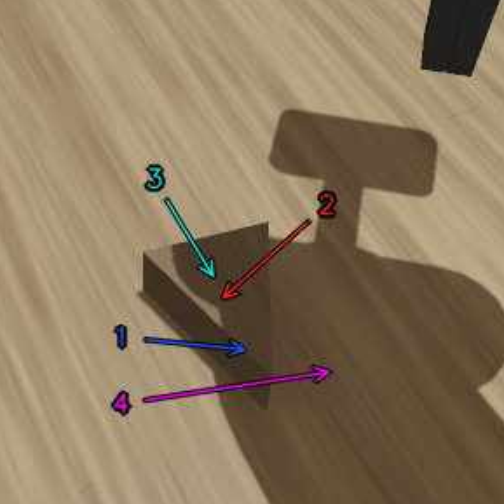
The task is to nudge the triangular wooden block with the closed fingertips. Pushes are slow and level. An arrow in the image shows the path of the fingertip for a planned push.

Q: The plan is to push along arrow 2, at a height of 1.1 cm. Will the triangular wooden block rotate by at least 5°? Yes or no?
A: Yes
